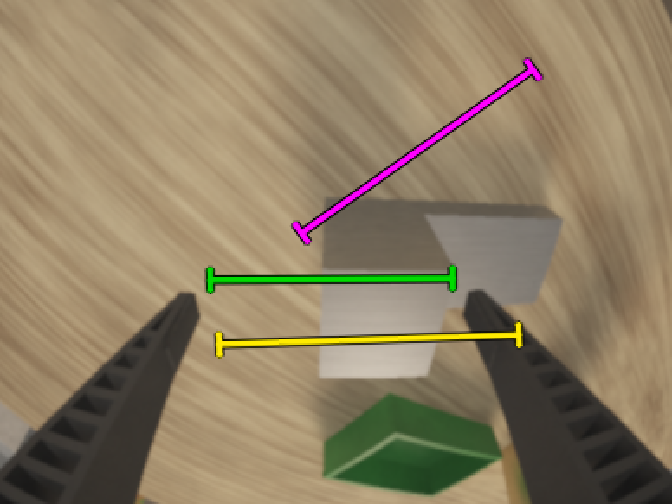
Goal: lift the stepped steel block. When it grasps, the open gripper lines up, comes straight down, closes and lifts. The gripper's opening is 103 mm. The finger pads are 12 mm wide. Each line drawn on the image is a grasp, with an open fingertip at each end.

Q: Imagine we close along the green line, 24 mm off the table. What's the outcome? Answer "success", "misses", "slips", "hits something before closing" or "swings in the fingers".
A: success
